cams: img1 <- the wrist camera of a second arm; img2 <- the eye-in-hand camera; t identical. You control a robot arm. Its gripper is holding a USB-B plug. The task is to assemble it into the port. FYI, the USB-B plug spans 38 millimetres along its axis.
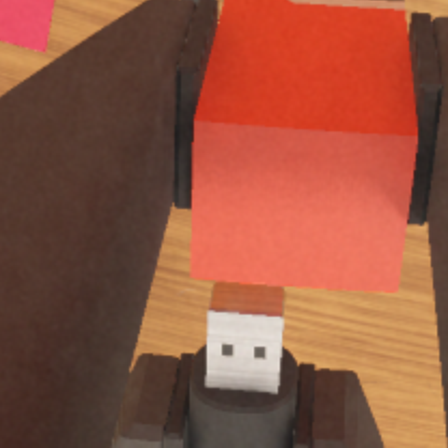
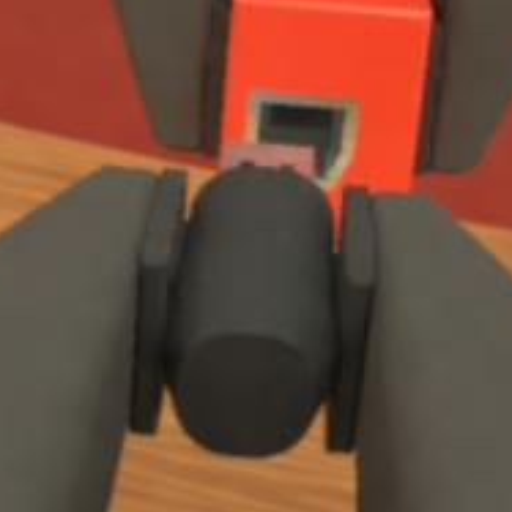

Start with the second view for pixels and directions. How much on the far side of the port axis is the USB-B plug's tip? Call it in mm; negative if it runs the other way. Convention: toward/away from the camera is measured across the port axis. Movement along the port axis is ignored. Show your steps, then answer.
The second view: tip at [266, 179], port at [299, 141]
The first view: tip at [248, 291], port at [282, 203]
Let g be the gap along the axis, d the offset away from the second view's camera, and s the offset to the right in the second view
s ≈ -2.9 mm
In the second view it looks 3.6 mm out along the axis: 0.37 g + 0.93 d + 0.03 s = 3.6
In the first view it looks 10.1 mm out along the axis: 0.82 g - 0.57 d + 0.03 s = 10.1
Solving: g = 11.9 mm, d = -0.8 mm
Final answer: -0.8

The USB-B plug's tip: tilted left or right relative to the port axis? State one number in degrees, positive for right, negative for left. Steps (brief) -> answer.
Tip at [266, 179]
30 mm back along its center line: [250, 339]
If it were straight, that would be at [250, 339]
The difference has a component of 0.0 px right
At about 13.84 px/mm, that's 0.0 / 13.84 = 0.0 mm
Its back end leans asin(0.0 / 30) = 0° that way
Final answer: 0
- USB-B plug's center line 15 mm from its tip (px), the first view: [243, 388]
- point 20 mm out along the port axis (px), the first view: [272, 344]
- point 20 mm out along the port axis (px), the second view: [296, 226]
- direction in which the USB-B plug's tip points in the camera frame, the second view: [0.06, -0.21, 0.98]
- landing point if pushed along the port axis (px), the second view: [270, 132]
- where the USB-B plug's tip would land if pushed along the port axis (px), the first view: [253, 204]

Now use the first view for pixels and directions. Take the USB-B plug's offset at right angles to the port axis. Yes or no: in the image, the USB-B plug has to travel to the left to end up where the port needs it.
No

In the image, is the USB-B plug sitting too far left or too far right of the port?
Left

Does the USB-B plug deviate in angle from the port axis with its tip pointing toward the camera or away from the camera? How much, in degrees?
0 deg
